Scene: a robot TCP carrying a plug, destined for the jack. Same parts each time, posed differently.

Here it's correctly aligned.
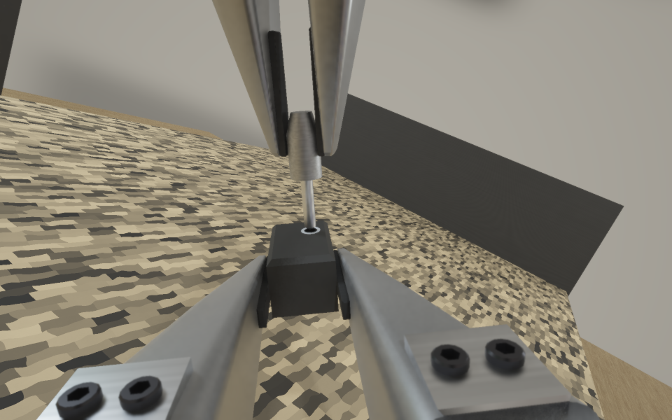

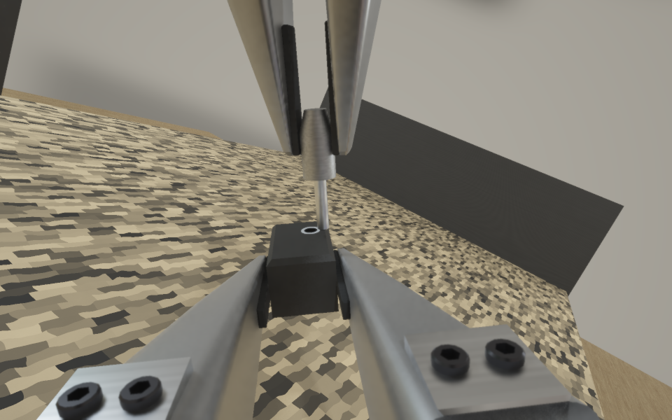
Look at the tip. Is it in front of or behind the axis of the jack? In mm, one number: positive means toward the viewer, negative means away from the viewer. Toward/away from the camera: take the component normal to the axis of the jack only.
4.6

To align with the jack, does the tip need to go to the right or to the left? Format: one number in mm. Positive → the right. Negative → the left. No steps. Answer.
-4.4

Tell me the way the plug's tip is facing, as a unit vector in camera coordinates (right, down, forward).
[0.06, 0.94, 0.32]

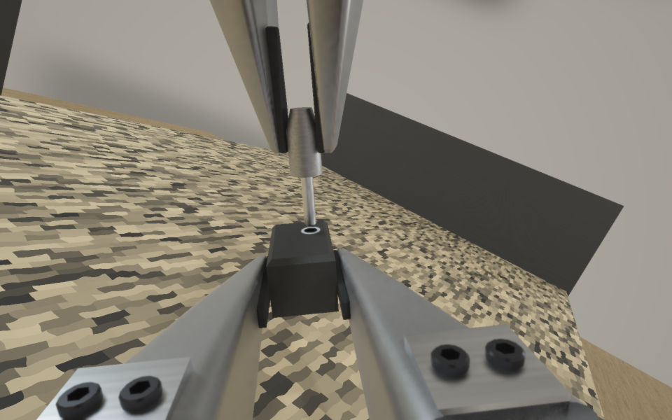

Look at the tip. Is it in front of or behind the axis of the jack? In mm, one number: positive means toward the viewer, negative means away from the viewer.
0.2

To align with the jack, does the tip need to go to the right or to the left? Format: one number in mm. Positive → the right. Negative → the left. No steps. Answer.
-0.1

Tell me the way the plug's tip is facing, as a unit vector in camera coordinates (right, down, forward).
[0.06, 0.94, 0.32]

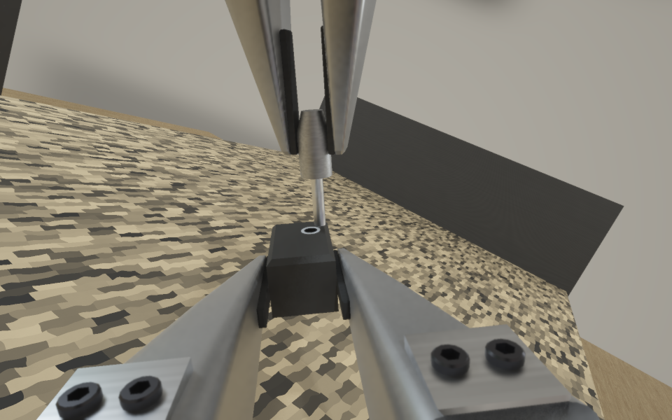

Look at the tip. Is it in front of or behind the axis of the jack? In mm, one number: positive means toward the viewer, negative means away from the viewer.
-0.3

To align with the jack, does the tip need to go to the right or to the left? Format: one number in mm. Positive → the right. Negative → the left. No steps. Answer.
-3.4

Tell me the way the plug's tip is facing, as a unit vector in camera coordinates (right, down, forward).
[0.06, 0.94, 0.32]
